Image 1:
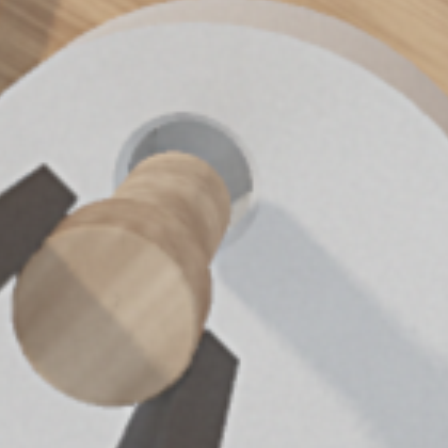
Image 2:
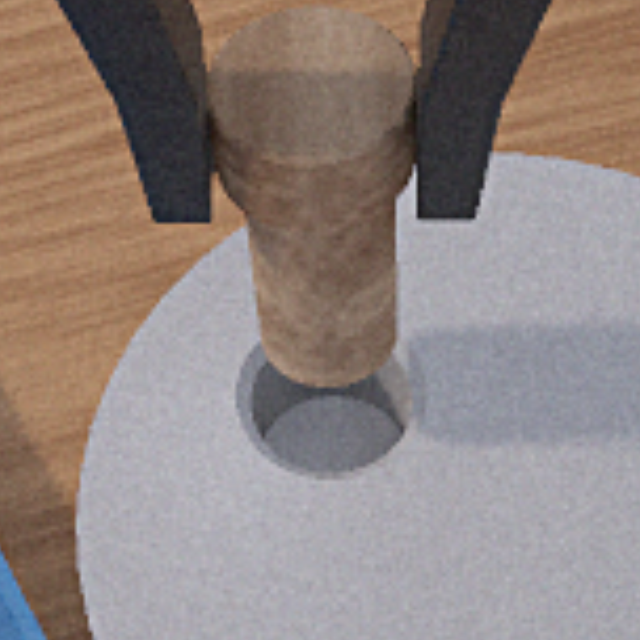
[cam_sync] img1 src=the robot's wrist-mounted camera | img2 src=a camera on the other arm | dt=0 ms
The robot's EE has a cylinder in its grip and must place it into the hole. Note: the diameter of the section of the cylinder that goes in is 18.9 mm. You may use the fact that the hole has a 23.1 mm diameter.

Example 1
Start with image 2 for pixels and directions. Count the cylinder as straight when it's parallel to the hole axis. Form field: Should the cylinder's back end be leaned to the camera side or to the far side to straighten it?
The back end should be leaned 5.4° to the camera side.
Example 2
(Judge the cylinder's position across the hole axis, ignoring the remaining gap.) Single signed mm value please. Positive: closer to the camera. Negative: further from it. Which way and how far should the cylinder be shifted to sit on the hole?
1.9
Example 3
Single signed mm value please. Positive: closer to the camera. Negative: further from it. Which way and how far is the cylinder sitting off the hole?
-1.9
